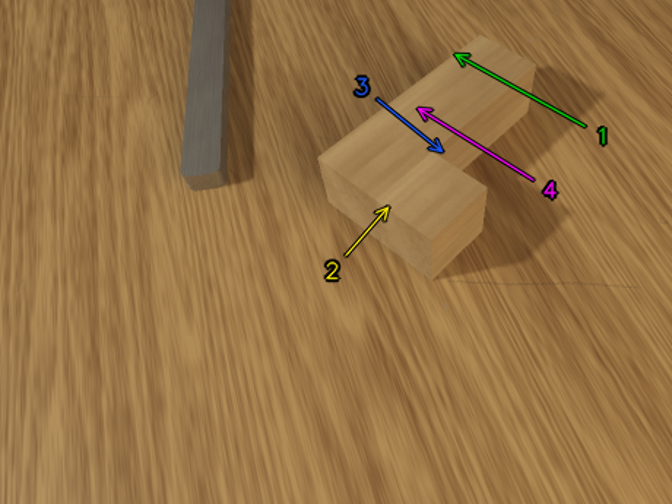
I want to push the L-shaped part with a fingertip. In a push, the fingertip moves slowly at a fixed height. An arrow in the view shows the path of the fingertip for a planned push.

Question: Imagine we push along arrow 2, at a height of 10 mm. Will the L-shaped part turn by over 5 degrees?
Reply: No
